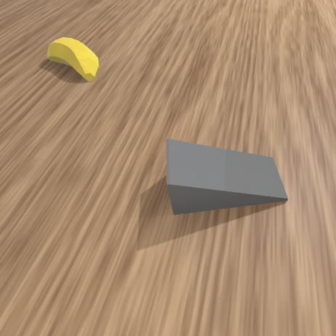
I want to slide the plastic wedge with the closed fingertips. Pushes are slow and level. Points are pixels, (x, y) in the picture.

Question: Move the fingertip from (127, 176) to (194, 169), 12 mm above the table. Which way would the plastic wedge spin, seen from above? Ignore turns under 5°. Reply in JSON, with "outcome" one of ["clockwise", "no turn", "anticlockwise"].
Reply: {"outcome": "clockwise"}
